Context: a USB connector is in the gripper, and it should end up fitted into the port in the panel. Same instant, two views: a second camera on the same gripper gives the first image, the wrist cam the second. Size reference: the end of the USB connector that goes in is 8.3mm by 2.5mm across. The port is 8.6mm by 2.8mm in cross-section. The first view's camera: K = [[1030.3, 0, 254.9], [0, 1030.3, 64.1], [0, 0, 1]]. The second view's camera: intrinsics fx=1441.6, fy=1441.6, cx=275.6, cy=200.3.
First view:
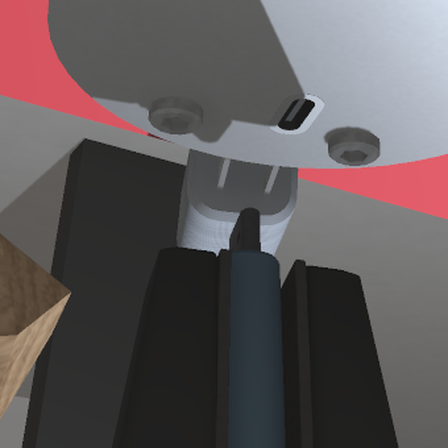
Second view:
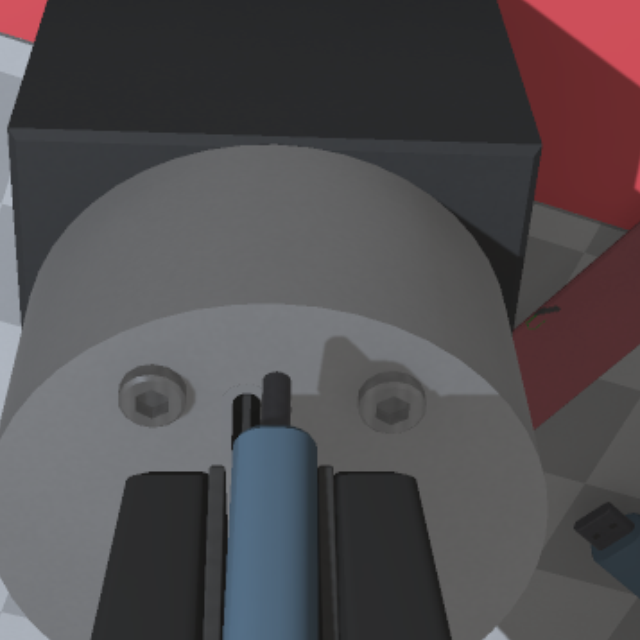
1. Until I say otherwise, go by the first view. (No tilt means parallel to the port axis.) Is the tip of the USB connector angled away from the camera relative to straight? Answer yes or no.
yes

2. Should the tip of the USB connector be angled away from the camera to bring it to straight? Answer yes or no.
no

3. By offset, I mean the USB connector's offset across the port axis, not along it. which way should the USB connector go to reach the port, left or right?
right

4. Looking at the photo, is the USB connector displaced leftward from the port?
Yes

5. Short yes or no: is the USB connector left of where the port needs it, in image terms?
Yes

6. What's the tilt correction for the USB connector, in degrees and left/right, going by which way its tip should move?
3.7° right

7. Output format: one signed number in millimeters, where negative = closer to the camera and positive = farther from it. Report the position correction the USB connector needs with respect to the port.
-11

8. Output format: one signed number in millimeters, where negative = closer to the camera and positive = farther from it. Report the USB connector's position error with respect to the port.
11
